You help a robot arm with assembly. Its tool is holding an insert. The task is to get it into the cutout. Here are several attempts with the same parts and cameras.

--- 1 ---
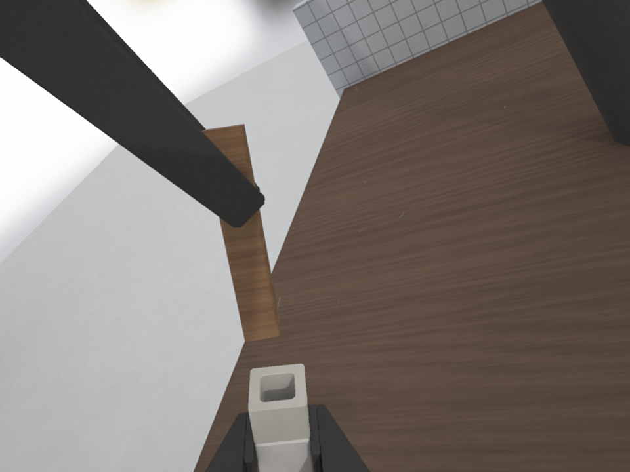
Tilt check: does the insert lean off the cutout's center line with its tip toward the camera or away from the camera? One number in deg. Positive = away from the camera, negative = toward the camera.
-12
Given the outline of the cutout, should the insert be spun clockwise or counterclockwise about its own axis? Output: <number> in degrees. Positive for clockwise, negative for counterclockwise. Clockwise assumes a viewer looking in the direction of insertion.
2
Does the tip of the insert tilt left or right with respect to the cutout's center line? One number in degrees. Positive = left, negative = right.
-3
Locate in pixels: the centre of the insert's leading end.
(262, 330)
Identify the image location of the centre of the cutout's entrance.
(277, 386)
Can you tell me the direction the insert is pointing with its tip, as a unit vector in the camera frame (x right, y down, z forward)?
[0.14, 0.95, 0.29]

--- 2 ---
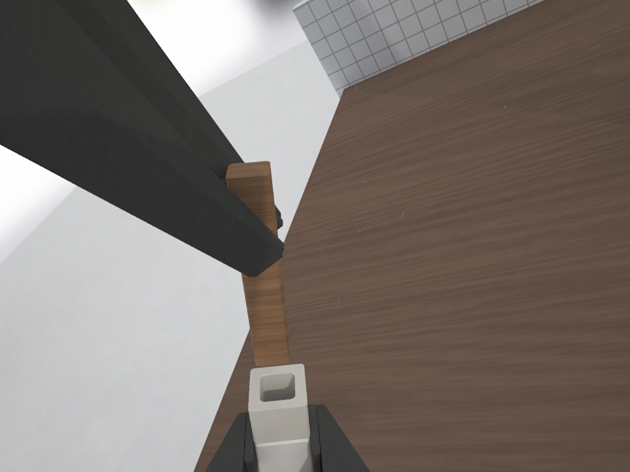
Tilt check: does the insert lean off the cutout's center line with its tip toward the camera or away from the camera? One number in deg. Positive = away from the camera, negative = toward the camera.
0
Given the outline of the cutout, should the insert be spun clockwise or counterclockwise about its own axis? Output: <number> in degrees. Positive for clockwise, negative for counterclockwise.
0
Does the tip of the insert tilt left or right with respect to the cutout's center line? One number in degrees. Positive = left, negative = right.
0
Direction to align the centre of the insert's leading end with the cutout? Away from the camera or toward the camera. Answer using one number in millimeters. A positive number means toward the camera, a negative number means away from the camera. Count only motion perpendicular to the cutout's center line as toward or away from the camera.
0
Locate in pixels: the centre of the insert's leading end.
(273, 352)
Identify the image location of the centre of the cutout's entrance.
(277, 386)
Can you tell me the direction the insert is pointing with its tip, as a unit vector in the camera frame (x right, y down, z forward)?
[0.06, 0.88, 0.48]

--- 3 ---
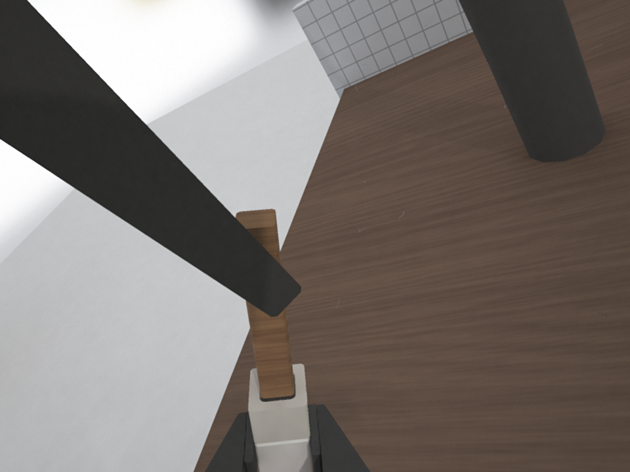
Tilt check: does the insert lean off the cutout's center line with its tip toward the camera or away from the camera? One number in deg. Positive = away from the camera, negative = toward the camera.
0
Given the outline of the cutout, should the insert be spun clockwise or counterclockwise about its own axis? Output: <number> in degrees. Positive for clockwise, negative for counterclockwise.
0
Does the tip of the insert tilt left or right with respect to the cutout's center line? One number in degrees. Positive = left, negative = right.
0
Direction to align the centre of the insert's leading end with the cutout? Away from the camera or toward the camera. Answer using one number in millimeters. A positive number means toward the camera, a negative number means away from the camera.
0
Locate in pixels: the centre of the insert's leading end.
(277, 384)
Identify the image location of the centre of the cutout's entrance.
(277, 386)
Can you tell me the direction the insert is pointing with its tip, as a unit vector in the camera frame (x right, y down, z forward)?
[0.06, 0.88, 0.48]

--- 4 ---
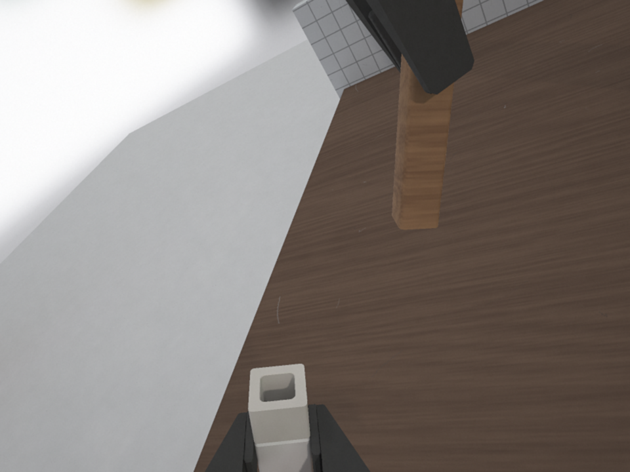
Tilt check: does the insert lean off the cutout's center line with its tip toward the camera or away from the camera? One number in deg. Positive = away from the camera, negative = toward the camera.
-2
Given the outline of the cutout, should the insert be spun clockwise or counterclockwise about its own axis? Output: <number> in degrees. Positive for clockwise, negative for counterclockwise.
0
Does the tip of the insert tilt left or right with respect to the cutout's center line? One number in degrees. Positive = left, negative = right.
2
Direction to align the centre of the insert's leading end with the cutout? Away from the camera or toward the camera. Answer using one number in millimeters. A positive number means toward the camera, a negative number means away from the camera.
4
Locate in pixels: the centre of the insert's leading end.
(414, 220)
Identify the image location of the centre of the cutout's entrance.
(277, 386)
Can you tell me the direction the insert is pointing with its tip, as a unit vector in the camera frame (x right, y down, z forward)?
[0.02, 0.89, 0.45]

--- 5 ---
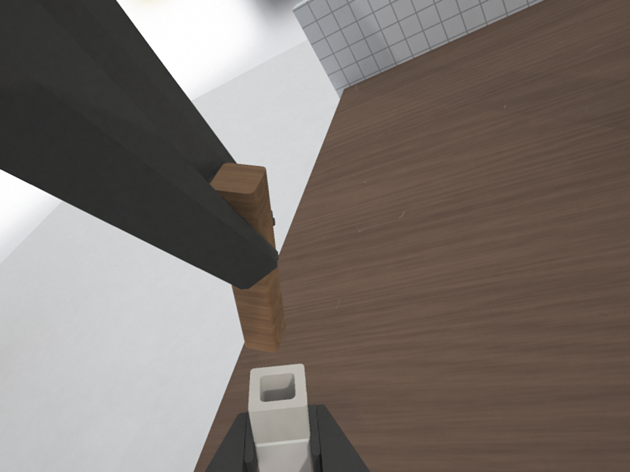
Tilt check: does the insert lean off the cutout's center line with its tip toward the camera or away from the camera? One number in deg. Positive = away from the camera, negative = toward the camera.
14
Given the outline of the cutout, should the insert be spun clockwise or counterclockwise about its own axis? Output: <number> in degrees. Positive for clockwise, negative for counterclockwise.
-18
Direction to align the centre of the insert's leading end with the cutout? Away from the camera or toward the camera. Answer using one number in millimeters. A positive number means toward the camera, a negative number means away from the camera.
2
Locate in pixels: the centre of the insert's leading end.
(265, 336)
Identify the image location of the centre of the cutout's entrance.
(277, 386)
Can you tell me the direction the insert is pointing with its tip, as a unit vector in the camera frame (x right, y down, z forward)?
[0.03, 0.74, 0.67]

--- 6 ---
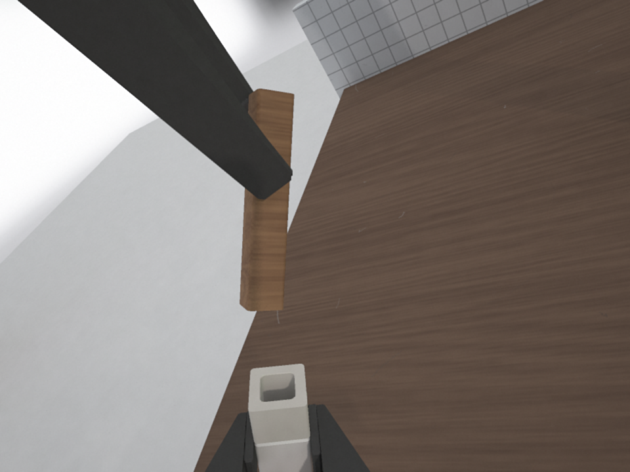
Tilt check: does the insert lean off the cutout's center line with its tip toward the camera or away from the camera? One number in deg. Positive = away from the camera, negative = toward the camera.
-24
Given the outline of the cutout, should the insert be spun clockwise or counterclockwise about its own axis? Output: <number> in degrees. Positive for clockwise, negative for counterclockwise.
19
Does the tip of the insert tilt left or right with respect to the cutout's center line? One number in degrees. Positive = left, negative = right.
10
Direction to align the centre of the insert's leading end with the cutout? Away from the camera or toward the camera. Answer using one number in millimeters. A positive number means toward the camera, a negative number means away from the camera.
-1
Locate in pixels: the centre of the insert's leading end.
(261, 306)
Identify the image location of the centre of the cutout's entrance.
(277, 386)
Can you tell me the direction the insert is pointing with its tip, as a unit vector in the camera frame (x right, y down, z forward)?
[-0.06, 1.00, 0.06]

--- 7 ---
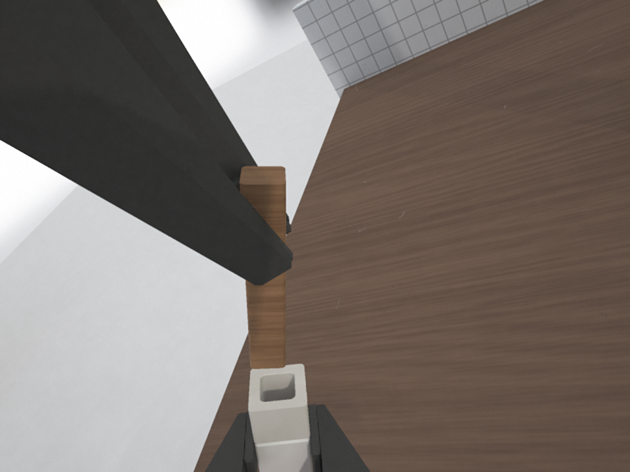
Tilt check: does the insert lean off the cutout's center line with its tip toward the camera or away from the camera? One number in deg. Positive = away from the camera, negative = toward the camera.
4
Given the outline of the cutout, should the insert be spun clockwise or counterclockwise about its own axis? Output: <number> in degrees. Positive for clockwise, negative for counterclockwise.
0
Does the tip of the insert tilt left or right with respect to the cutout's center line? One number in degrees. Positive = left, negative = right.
5
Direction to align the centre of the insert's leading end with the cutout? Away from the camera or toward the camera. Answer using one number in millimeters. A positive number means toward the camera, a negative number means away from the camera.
-1
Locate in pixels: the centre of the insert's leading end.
(268, 355)
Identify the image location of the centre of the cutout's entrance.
(277, 386)
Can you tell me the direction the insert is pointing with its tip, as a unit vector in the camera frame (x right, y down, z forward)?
[-0.03, 0.85, 0.52]

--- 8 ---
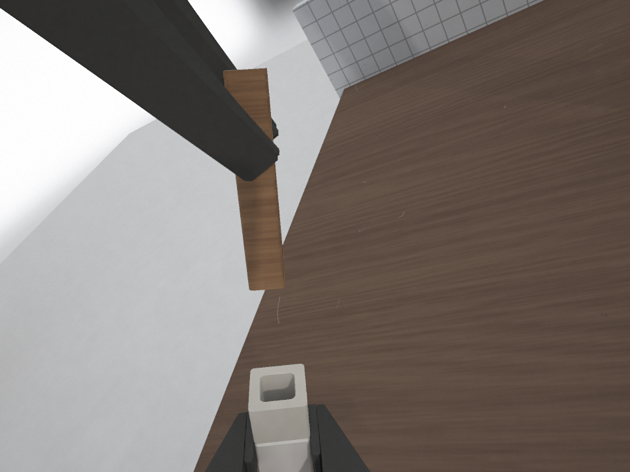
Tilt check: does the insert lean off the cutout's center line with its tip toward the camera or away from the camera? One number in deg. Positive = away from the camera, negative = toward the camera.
-7
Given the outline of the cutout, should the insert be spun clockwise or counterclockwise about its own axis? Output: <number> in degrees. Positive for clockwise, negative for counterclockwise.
0
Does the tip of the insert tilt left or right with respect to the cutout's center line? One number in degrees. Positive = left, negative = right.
1
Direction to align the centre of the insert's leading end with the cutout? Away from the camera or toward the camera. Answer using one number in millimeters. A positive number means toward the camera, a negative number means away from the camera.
5
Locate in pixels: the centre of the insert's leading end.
(267, 281)
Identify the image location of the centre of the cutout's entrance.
(277, 386)
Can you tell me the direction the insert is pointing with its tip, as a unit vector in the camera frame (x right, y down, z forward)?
[0.05, 0.93, 0.36]
